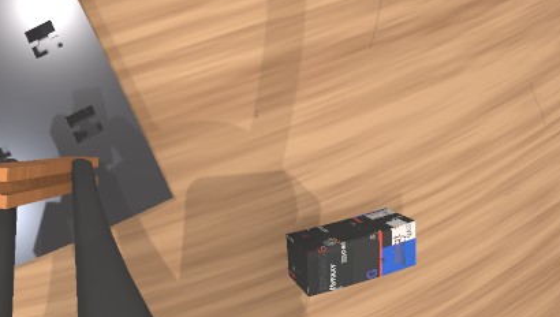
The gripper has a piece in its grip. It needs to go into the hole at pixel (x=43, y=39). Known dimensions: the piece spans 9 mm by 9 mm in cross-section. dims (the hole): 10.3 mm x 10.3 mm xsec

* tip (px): (84, 170)
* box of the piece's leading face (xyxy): [71, 156, 98, 185]
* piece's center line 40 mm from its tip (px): (22, 181)
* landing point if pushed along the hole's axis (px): (87, 163)
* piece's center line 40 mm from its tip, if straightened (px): (74, 196)
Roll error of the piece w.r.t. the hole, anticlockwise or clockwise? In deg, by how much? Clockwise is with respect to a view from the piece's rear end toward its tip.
clockwise, 25.8°
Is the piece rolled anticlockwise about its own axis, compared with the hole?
no
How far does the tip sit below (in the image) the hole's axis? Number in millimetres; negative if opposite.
43.2
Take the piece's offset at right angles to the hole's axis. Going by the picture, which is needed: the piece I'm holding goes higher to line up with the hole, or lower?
higher
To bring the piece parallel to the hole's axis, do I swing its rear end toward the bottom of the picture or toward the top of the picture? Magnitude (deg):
down, 4.2°
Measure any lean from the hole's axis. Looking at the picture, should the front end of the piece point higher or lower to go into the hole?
higher
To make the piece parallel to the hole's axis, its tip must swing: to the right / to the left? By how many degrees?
left, 18.8°
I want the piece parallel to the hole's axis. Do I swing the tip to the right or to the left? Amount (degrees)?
left, 18.8°
